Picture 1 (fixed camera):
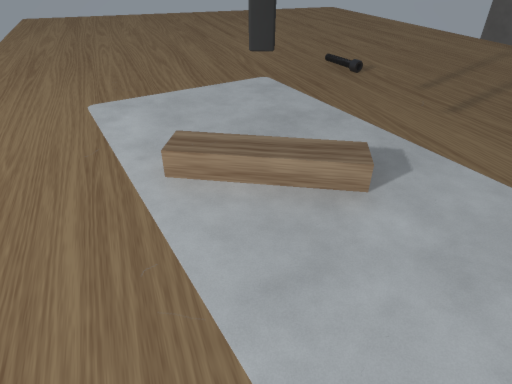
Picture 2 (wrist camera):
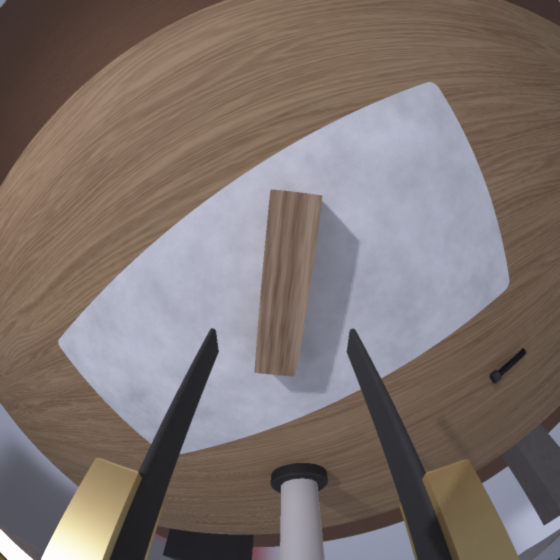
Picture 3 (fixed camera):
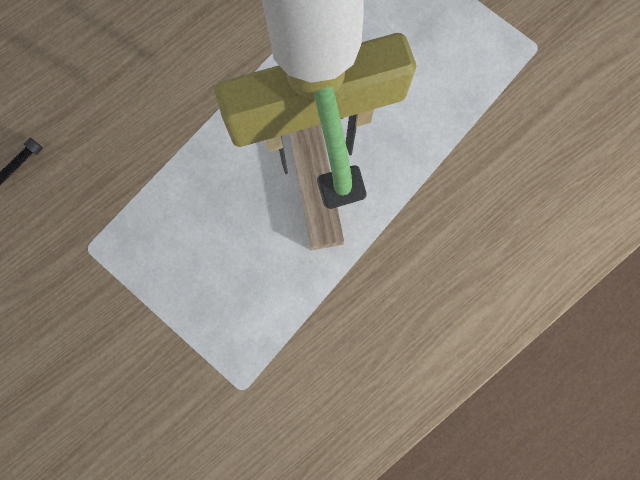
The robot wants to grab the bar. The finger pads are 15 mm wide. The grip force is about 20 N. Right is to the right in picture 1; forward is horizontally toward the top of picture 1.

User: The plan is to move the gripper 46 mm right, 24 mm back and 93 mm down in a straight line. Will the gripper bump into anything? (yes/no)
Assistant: yes
